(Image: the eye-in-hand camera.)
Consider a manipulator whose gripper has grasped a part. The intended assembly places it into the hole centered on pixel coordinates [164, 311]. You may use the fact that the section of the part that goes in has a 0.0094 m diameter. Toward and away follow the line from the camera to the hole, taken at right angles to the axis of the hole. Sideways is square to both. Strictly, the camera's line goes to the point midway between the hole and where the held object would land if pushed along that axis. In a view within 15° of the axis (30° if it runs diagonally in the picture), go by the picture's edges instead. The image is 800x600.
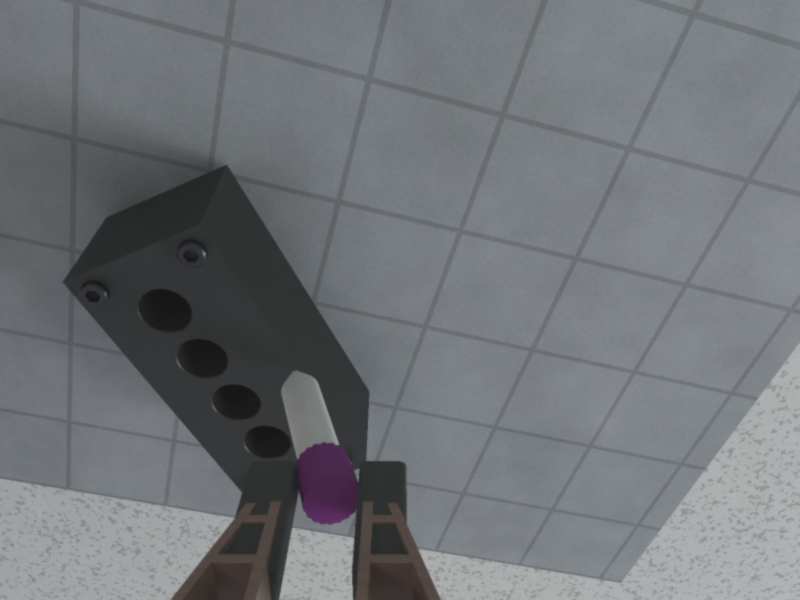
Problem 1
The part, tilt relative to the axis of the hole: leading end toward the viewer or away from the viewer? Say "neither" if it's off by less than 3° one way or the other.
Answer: away

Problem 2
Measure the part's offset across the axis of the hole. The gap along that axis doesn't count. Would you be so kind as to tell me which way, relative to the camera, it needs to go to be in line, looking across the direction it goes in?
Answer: Toward the camera

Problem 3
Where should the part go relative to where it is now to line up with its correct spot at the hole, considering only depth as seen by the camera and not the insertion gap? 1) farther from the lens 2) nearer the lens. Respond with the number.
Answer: 2

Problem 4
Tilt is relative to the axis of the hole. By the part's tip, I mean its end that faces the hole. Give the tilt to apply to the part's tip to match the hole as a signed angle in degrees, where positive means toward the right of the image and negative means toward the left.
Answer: +10°

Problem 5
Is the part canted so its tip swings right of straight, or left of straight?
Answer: Left

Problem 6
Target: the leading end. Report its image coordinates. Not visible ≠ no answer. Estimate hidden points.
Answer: [295, 374]

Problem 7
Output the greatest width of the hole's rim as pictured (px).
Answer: 55

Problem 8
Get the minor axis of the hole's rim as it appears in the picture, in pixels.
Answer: 41

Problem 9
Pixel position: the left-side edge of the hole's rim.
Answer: [138, 304]

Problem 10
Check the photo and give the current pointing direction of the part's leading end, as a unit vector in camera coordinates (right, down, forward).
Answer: [-0.26, -0.38, 0.89]

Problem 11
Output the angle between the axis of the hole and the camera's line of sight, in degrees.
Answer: 39

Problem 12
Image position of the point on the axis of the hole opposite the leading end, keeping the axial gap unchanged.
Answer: [161, 318]

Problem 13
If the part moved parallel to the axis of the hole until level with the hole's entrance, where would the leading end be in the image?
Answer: [296, 367]
